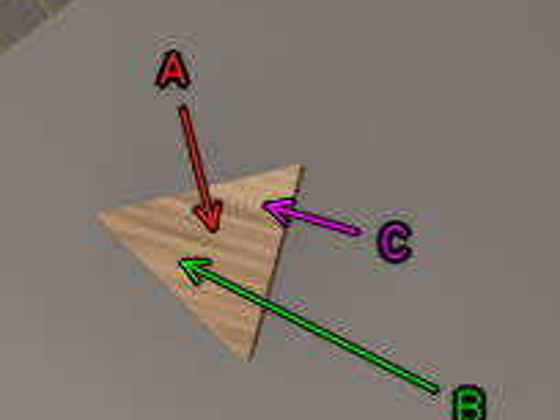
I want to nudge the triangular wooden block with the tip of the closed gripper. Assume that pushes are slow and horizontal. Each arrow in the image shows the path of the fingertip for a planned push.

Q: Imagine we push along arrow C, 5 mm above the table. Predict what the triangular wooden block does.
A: It slides, and turns counterclockwise by about 20° (seen from above).
